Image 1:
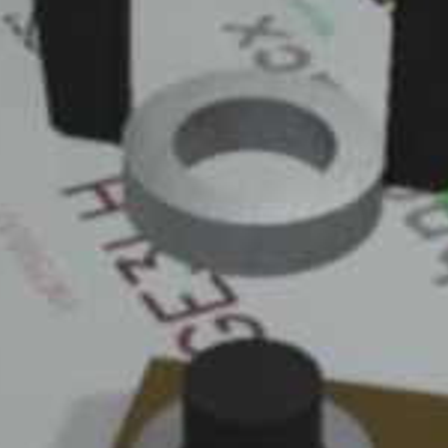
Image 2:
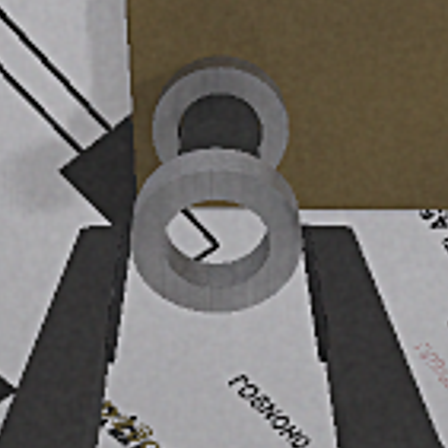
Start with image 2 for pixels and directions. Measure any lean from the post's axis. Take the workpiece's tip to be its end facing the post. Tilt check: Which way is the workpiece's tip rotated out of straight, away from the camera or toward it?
The tip is rotated 2.9° toward the camera.

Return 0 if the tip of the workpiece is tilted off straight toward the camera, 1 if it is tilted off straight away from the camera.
0

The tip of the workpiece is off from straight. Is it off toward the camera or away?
toward

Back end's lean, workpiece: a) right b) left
a

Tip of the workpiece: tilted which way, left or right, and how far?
1.7° to the left

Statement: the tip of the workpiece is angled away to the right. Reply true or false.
false
